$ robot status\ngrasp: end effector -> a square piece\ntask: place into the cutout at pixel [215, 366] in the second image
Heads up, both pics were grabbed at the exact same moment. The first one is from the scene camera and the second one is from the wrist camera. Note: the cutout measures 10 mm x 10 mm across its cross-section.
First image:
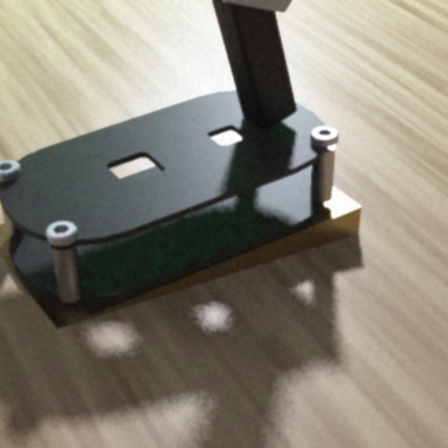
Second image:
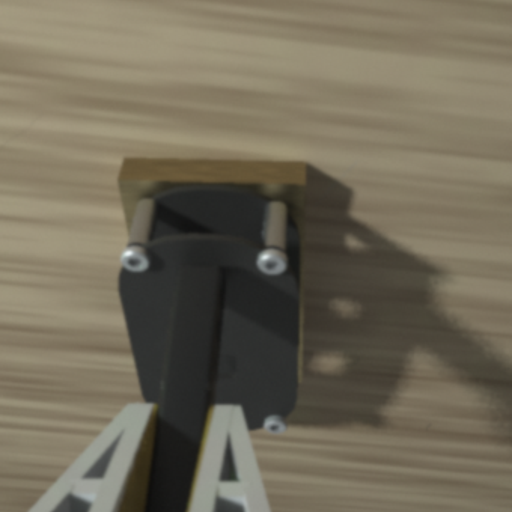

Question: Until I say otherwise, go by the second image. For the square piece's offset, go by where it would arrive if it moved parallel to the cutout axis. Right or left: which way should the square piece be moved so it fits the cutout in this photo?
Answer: right
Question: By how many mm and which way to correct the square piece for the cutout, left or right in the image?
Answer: 5.9 mm right
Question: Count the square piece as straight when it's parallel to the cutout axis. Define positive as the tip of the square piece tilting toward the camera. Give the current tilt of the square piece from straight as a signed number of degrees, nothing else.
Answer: 14
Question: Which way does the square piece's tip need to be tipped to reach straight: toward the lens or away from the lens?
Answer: Away from the lens, by 14°.
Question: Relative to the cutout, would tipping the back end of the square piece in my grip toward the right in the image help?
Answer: No
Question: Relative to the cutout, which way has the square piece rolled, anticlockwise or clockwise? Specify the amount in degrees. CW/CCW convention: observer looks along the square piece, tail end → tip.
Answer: 0 deg
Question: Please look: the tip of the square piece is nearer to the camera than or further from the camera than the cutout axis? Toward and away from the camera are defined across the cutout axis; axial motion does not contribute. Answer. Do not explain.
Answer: Nearer
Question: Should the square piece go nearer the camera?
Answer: No
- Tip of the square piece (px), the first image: (269, 113)
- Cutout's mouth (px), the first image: (135, 167)
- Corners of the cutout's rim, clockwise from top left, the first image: (104, 164), (144, 150), (167, 170), (126, 184)
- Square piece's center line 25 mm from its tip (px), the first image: (246, 18)
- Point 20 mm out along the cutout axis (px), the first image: (128, 82)
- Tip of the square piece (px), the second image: (202, 275)
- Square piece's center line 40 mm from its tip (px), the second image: (179, 472)
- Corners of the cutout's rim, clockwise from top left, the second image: (193, 354), (235, 355), (237, 379), (196, 378)
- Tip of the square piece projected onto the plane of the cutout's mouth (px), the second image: (202, 270)
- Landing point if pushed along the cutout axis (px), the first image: (269, 118)
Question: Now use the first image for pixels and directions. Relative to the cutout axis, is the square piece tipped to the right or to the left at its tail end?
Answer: Left
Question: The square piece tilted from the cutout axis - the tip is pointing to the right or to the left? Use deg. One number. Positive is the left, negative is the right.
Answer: -12
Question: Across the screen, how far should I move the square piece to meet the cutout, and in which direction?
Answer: 30.0 mm to the left
